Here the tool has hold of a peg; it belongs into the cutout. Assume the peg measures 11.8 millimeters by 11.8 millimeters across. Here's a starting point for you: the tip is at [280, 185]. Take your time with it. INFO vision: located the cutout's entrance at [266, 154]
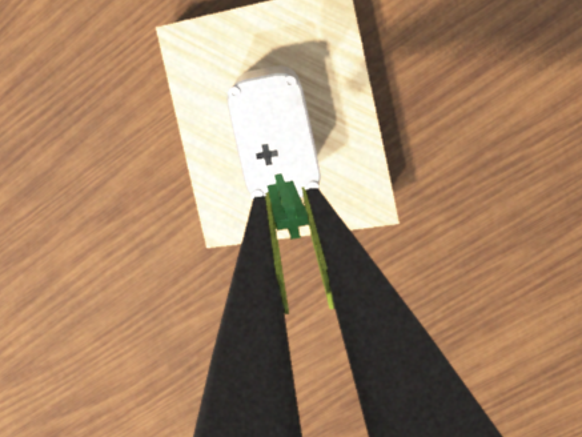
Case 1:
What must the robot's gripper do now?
Swing the peg's tail end 7 degrees to the left, pivoting on its tip. Move the peg 6.6 mm to the left. Then push it straight in.
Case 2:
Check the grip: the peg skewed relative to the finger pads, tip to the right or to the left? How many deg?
Left, 3 degrees
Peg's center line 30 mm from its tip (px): [291, 220]
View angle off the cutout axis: 18 degrees
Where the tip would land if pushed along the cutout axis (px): [279, 156]
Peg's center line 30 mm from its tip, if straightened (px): [280, 218]
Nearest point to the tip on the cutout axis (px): [264, 184]
